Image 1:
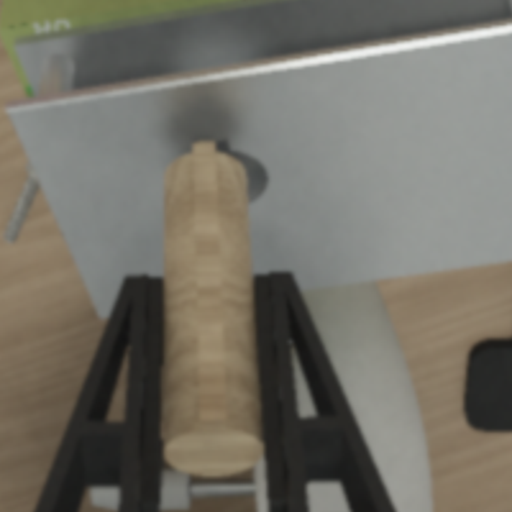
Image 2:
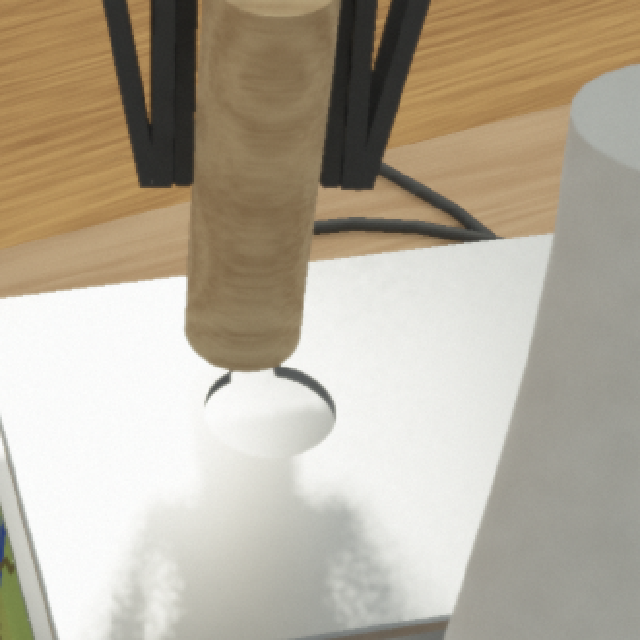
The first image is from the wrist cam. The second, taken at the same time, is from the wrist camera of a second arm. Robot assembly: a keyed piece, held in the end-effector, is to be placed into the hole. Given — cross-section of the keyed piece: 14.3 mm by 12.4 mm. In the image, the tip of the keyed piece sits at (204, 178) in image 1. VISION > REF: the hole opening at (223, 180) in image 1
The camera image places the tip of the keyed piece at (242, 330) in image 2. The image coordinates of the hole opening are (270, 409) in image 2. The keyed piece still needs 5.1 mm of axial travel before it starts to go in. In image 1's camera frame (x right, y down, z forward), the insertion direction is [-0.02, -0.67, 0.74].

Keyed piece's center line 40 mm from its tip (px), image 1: (213, 427)
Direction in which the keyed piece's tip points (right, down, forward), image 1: [-0.03, -0.70, 0.72]
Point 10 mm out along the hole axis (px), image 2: (276, 338)
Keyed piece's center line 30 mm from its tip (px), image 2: (262, 96)
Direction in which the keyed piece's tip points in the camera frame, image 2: [-0.09, 0.57, 0.82]
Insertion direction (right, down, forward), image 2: [-0.08, 0.60, 0.80]
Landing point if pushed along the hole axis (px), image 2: (239, 366)
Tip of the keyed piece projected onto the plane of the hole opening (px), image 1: (204, 152)
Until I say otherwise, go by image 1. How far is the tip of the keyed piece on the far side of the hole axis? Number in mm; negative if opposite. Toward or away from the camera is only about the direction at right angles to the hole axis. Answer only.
-7
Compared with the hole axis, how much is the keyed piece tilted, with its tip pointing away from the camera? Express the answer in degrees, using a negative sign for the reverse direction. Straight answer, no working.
-2
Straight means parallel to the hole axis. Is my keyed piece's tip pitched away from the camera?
No.
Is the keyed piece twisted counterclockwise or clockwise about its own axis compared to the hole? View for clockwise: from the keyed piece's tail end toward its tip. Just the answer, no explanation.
Clockwise
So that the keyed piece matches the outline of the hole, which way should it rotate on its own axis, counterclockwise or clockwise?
Counterclockwise
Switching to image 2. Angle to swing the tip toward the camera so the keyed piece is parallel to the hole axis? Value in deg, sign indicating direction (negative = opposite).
2
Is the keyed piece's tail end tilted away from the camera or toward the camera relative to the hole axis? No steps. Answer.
Toward
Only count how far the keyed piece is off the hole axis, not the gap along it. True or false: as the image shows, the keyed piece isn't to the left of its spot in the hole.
False
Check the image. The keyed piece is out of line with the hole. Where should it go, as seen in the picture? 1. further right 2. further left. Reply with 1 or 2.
1
